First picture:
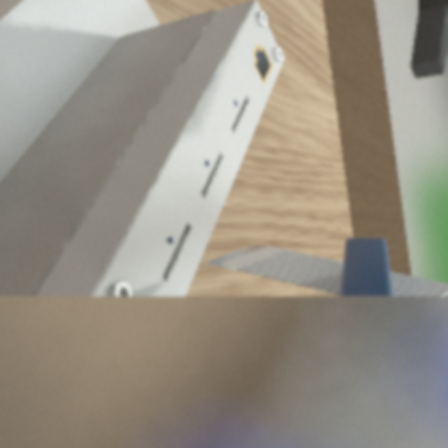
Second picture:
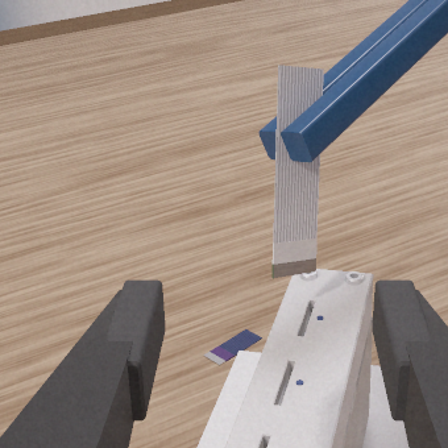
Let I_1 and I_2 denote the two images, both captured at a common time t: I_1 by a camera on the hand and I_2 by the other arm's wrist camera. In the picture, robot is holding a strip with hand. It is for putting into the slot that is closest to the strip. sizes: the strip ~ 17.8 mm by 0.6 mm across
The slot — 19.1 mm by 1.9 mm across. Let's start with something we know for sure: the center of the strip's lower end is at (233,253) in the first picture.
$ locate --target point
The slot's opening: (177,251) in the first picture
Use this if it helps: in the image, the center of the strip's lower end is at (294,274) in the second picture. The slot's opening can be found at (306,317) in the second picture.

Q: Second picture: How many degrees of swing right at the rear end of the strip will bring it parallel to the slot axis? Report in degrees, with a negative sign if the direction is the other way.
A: -3
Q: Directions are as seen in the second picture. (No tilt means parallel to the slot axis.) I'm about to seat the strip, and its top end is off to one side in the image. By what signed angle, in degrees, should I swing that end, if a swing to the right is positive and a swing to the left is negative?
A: -3°
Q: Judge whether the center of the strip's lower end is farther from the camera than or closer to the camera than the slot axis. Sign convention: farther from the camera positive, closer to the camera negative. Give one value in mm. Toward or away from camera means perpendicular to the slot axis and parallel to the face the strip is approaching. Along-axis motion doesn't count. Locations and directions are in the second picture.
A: 0.7
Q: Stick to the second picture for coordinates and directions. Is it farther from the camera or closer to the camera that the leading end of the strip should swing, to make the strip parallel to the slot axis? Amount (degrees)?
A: Farther, 21°
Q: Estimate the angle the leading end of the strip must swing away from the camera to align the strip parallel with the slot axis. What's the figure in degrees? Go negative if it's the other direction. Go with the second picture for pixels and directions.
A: 21
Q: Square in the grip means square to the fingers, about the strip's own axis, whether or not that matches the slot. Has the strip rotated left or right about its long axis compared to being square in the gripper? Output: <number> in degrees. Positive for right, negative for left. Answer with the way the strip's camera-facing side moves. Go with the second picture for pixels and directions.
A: 0
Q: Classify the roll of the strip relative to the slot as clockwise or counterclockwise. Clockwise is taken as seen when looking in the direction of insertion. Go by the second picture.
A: Clockwise
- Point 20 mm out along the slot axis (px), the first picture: (246,240)
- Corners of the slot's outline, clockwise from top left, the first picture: (188,222), (191,227), (166,281), (162,276)
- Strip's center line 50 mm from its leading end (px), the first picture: (405,292)
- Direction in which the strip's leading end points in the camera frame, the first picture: [-0.84, -0.15, 0.52]
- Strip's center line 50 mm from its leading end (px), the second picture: (300,96)
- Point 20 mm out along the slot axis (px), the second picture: (306,259)
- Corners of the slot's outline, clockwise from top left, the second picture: (309,299), (315,300), (303,336), (297,335)
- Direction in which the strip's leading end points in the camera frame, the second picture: [-0.03, 0.97, 0.24]
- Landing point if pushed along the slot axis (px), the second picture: (295,315)
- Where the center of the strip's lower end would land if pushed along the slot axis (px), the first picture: (184,260)
